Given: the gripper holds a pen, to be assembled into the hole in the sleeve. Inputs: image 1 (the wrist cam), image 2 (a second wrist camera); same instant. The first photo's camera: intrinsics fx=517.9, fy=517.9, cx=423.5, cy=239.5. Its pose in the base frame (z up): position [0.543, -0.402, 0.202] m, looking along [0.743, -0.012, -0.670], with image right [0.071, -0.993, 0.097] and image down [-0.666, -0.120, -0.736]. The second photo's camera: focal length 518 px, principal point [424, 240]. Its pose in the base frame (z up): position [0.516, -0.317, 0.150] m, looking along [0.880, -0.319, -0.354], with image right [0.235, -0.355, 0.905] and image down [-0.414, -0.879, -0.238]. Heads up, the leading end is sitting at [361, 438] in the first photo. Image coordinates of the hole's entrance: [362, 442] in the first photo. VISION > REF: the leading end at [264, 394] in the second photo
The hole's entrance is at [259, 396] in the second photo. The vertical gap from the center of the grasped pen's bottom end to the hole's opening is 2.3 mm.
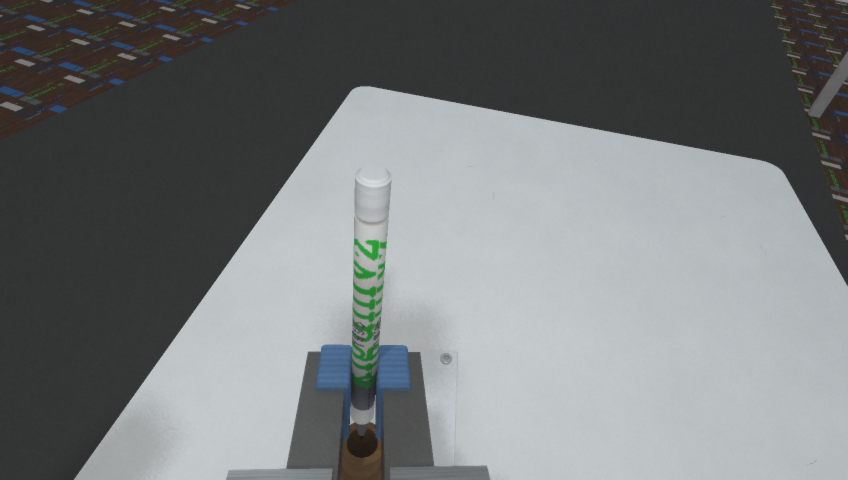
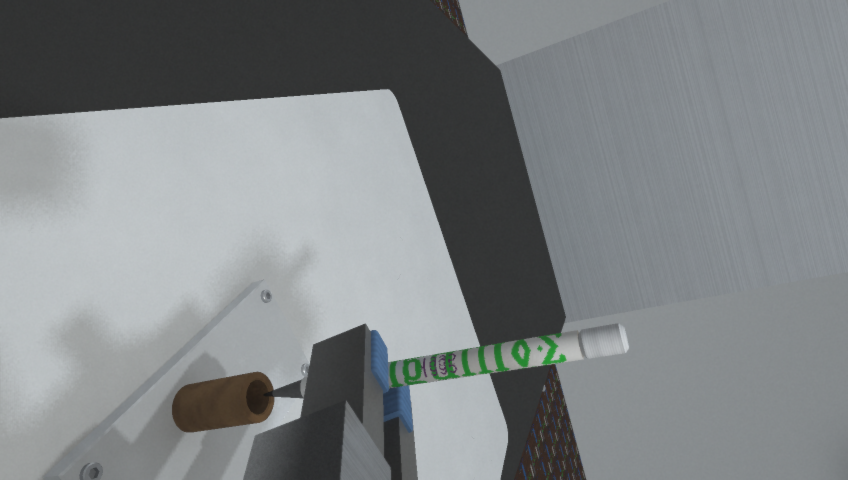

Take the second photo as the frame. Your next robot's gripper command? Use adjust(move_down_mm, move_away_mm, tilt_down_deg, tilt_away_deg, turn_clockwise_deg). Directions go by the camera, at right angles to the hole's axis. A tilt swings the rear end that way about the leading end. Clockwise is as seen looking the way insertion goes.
adjust(0.3, 0.4, 0, 0, 0)
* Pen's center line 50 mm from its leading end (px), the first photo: [365, 348]
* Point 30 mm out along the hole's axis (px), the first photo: [364, 393]
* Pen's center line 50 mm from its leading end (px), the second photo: [410, 371]
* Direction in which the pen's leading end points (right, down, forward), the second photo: [-0.91, 0.23, 0.35]
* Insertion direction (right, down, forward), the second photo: [-0.90, 0.24, 0.35]
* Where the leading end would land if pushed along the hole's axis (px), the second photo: [258, 395]
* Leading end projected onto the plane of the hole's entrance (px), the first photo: [361, 442]
